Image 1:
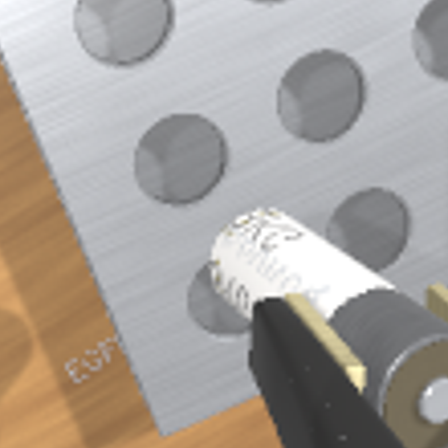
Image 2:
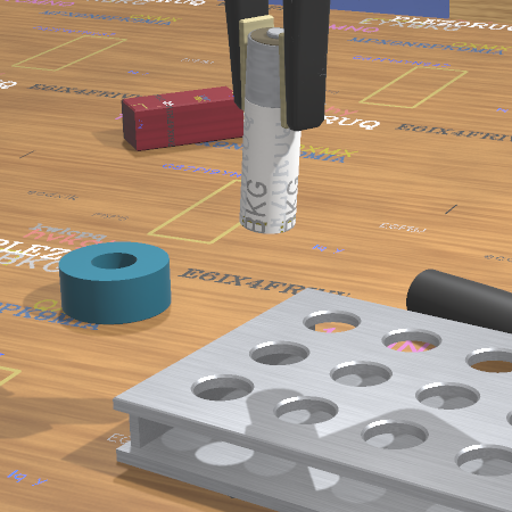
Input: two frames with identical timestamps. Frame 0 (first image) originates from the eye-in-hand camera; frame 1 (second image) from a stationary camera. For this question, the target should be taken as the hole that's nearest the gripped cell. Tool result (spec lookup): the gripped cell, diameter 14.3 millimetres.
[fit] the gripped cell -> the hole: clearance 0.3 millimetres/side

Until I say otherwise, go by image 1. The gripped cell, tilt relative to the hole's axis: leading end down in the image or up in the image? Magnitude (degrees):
down, 1 deg
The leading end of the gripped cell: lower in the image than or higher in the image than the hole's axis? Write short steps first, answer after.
Leading end at (257,258), hole at (182,162)
Gap along the axis ≈ 37.8 mm
Pushed straight in, it lands at (194,184)
Its miss has a component of 22.9 px down in the image
Scale that way ≈ 6.02 px/mm
Offset = 22.9 / 6.02 = 3.8 mm
So: lower
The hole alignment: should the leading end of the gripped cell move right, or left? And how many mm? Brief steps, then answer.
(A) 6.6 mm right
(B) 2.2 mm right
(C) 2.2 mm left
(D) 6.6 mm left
Leading end at (257,258), hole at (182,162)
Gap along the axis ≈ 37.8 mm
Pushed straight in, it lands at (194,184)
Its miss has a component of 13.3 px right
Scale that way ≈ 6.02 px/mm
Offset = 13.3 / 6.02 = 2.2 mm
So: C
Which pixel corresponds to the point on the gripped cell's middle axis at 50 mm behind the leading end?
(437,397)
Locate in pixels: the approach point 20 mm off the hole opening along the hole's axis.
(212,196)
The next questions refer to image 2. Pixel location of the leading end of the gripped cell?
(267,222)
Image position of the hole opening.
(279,352)
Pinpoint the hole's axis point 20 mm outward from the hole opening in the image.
(277,282)
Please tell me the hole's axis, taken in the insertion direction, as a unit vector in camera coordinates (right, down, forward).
[0.03, 0.93, 0.36]
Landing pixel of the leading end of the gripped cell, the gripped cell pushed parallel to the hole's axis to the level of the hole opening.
(271,359)
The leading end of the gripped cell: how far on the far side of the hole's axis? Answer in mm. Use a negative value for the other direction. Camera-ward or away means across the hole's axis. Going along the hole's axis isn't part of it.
-3.8
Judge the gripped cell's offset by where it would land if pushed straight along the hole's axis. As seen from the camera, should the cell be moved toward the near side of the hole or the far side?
far
